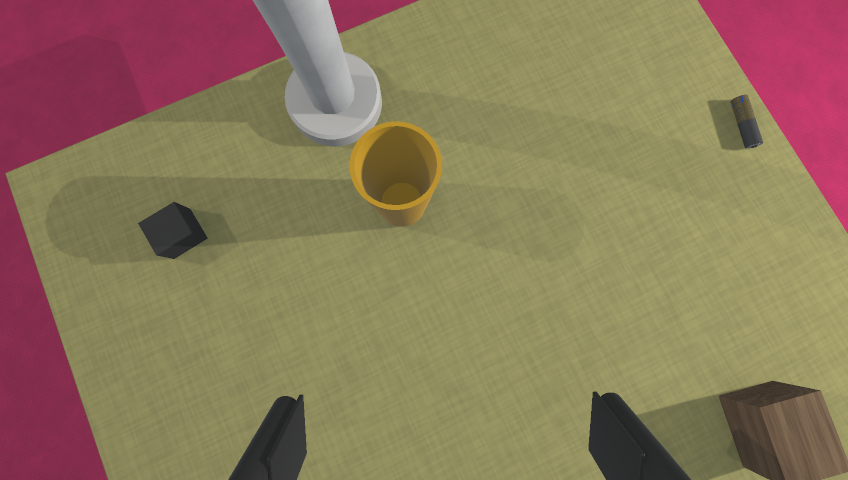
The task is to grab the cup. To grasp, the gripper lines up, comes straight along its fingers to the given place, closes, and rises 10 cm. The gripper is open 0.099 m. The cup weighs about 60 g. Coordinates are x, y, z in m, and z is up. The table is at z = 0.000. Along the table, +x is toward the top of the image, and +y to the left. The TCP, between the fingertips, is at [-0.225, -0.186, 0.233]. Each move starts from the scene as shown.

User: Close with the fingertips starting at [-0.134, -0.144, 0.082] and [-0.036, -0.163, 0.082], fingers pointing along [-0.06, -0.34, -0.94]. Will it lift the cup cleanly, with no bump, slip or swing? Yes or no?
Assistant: Yes

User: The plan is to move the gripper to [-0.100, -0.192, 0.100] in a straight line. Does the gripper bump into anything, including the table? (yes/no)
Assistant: yes

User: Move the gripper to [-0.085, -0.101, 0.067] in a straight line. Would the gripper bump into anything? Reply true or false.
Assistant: true

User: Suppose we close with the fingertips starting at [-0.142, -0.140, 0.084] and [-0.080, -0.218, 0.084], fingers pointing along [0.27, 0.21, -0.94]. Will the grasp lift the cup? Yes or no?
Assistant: No

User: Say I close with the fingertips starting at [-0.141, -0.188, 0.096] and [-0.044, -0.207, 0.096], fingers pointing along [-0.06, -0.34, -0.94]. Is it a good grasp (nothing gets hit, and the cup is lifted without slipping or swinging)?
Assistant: No

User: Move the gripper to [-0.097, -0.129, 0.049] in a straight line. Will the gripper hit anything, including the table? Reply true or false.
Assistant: true

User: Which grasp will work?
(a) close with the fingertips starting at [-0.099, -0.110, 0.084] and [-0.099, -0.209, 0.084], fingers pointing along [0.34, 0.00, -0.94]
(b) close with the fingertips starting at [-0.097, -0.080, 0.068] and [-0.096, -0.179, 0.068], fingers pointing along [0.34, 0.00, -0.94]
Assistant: (a)

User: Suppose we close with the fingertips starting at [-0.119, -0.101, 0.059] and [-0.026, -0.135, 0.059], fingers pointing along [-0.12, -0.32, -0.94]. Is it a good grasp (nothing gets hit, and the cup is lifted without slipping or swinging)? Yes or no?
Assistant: No

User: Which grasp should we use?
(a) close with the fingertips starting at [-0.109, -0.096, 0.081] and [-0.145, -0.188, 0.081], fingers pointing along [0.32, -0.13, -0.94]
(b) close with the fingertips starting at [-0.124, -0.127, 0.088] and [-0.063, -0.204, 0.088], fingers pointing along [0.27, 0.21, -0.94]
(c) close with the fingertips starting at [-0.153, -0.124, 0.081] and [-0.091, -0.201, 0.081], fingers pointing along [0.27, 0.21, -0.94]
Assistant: (b)
